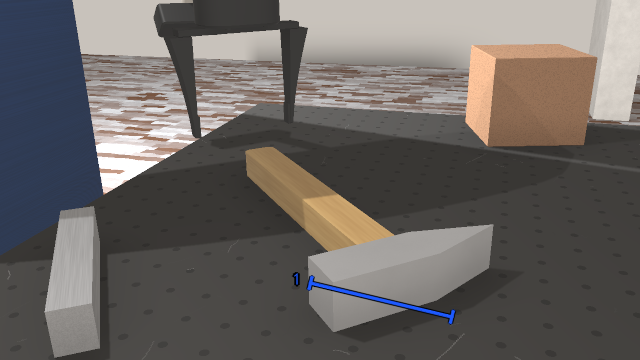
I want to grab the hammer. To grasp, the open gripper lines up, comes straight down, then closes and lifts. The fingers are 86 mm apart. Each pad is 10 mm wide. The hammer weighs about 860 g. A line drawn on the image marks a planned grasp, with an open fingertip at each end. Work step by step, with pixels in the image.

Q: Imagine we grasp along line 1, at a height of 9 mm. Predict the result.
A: Open fingertips: (310, 283) and (451, 316)
Way in: clear.
The fingers overlap it by 23 mm from their tips.
Width at the pads: 42 mm
Once gripped, the pads press on it about 30° from head-on.
Weight: about 860 g
Center of mass: (382, 263), 31 mm horizontally from the middle of where it's gripped
That's more twist than the pads can resist.
Answer: It swings in the fingers, since they grip too far from its center of mass.
